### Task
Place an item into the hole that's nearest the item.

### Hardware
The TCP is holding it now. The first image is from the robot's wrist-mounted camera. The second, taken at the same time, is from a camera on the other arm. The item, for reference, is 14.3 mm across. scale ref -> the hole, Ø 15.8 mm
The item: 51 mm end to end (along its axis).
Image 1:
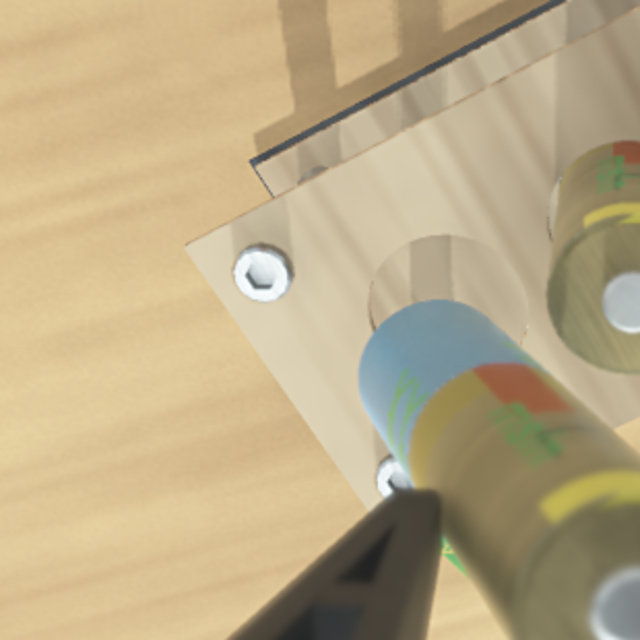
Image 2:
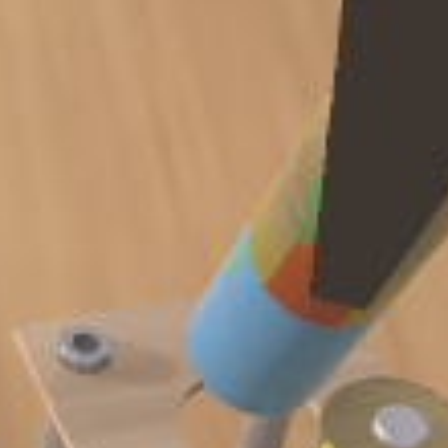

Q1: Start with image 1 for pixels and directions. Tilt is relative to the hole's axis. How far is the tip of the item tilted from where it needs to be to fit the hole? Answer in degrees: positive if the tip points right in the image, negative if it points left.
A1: -17°
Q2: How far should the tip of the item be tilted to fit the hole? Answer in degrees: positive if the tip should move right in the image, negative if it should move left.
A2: +17°
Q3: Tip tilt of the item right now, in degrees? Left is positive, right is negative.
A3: +17°
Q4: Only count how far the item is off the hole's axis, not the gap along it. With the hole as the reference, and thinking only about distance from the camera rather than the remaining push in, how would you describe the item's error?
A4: Further from the camera than the target
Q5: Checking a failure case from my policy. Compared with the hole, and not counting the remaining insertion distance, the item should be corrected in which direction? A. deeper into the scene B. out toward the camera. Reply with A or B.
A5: B
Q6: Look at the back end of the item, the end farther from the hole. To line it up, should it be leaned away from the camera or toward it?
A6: Away
